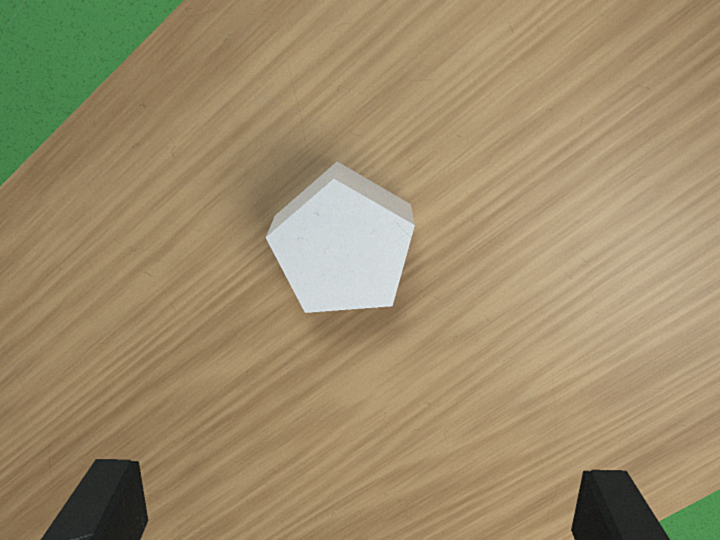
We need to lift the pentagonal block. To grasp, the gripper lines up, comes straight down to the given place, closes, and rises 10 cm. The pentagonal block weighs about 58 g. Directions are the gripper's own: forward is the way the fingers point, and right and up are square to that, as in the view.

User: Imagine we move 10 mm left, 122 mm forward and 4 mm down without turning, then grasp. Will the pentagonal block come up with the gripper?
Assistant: Yes.

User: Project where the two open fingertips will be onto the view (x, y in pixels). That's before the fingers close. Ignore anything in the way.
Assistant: (214, 291) and (465, 296)

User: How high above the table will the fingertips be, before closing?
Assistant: 21 mm

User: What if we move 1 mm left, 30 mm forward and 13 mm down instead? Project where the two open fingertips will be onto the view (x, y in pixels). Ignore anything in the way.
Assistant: (177, 451) and (535, 459)

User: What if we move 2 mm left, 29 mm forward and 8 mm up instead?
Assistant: (165, 397) and (542, 405)
